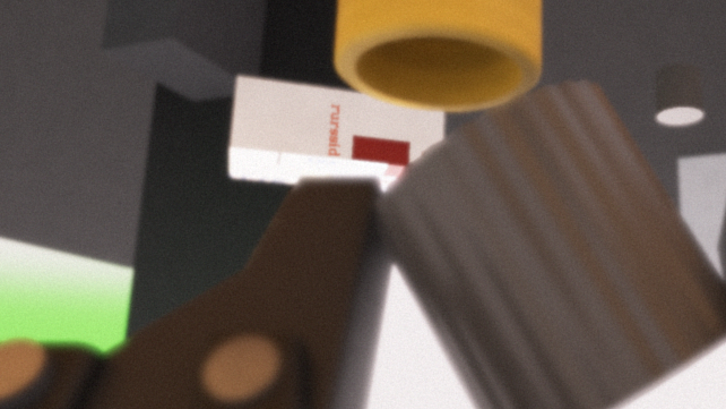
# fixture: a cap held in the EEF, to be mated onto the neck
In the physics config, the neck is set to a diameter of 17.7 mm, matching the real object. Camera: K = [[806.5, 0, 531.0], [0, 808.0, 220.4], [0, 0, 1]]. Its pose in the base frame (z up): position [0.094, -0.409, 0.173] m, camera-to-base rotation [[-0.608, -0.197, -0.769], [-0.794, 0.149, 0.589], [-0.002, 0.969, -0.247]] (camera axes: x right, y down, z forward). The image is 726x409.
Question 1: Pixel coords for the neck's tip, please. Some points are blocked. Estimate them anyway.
(439, 74)
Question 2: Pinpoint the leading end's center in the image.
(489, 161)
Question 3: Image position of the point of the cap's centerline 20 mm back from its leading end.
(608, 361)
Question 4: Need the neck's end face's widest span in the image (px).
205 px
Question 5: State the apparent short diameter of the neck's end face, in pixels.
85 px
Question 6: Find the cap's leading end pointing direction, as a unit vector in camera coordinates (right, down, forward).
[-0.50, -0.84, 0.20]
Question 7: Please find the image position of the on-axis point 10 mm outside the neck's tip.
(435, 185)
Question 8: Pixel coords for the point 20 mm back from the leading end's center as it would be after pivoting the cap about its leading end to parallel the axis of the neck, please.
(485, 395)
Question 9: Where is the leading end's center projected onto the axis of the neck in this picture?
(436, 152)
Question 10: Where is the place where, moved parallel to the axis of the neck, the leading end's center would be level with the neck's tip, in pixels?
(490, 85)
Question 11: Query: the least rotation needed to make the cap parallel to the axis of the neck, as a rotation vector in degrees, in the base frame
[-23, 19, 0]
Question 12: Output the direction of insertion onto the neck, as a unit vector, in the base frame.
[0.00, 0.00, -1.00]
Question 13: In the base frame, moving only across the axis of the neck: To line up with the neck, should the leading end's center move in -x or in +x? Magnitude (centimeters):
+x, 0.44 cm
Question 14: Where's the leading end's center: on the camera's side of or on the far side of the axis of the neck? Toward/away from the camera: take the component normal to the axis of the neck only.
Far side
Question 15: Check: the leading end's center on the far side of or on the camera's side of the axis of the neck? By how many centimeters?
Far side, 0.18 cm
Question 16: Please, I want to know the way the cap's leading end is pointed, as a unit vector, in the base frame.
[0.32, 0.39, -0.86]
